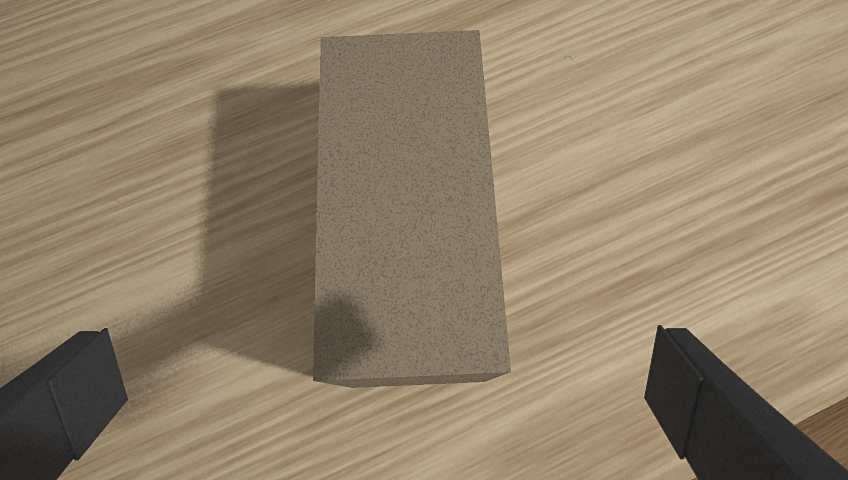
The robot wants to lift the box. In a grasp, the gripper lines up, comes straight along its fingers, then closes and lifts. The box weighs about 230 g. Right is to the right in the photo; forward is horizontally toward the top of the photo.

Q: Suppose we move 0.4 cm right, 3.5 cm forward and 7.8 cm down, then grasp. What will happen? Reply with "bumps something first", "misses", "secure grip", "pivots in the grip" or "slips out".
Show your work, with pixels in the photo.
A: Open fingertips: (268, 281) and (561, 279)
Their height above the table: 9.1 cm
Way in: clear.
The fingers overlap it by 0.8 cm from their tips.
Width at the pads: 6.8 cm
Once gripped, the pads press on it about 5° from head-on.
Weight: about 230 g
Center of mass: (410, 224)
The pads can hold that.
Answer: secure grip
